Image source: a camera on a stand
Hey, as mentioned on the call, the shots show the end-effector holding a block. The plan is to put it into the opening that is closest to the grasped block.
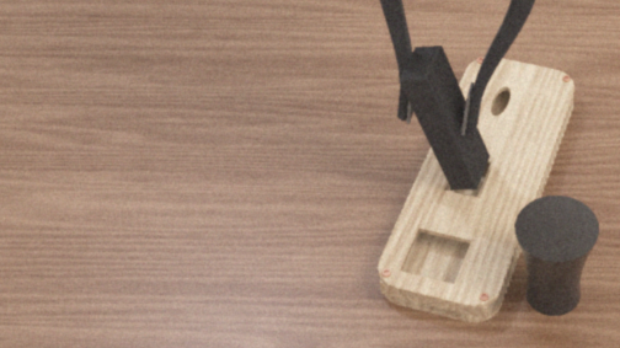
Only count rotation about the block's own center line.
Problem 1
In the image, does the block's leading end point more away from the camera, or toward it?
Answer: away

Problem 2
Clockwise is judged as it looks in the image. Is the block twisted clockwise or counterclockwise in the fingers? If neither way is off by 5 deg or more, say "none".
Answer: clockwise
